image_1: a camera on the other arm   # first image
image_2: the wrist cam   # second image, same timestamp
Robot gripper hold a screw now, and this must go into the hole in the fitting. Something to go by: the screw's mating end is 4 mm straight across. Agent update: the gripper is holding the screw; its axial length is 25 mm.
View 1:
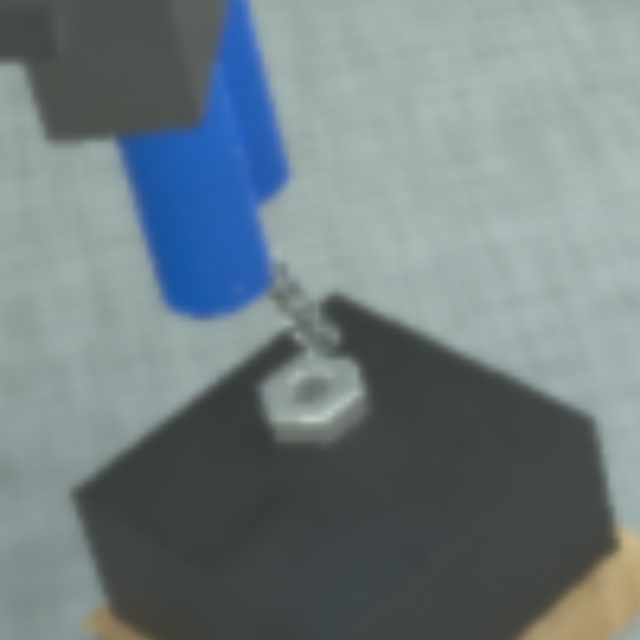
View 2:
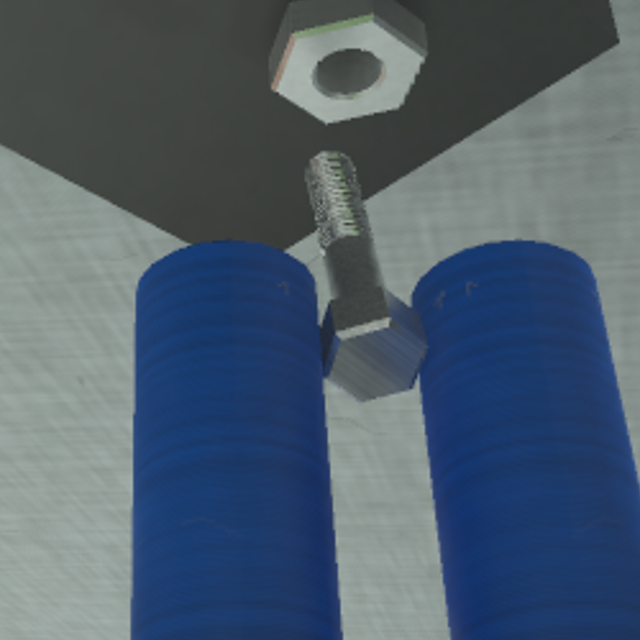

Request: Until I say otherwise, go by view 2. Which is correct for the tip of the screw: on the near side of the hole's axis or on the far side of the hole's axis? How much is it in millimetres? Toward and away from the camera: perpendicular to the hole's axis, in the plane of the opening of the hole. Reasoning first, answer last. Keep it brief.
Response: View 2: tip at (329, 170), hole at (348, 74)
View 1: tip at (324, 344), hole at (310, 385)
Let g be the gap along the axis, d the offset away from view 2's camera, and s the offset to the right in view 2
s ≈ -2.2 mm
In view 2 it looks 7.4 mm out along the axis: 0.73 g + 0.68 d + 0.01 s = 7.4
In view 1 it looks 2.8 mm across the axis (right is positive): 1.0 d + 0.09 s = 2.8
Solving: g = 7.4 mm, d = 3.0 mm
=> 3.0 mm to the far side
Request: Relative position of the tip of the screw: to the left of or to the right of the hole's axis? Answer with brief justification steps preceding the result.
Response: Tip at (329, 170), hole at (348, 74)
Gap along the axis ≈ 7.3 mm
Pushed straight in, it lands at (323, 102)
Its miss has a component of 27.6 px left
Scale that way ≈ 12.35 px/mm
Offset = 27.6 / 12.35 = 2.2 mm
=> Left
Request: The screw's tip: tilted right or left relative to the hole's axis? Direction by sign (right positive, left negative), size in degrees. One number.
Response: -4
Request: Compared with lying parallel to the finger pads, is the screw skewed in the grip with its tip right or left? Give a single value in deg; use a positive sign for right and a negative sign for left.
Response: -1
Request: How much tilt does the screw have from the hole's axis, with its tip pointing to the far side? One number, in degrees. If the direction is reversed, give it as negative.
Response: 21
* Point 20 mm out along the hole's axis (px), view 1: (275, 251)
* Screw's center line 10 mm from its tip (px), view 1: (277, 283)
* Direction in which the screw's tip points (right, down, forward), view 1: [0.51, 0.75, 0.43]
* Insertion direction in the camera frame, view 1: [0.16, 0.84, 0.52]
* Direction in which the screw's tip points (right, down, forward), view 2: [-0.02, -0.56, 0.83]
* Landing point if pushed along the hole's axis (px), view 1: (336, 392)
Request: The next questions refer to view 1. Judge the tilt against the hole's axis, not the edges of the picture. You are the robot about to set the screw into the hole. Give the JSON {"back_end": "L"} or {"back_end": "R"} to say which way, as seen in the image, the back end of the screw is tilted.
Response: {"back_end": "L"}
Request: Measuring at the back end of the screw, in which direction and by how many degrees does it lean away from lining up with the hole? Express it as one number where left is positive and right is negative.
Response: +20°
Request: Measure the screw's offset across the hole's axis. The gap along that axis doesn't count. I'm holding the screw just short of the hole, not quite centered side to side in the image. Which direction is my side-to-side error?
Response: Rightward.
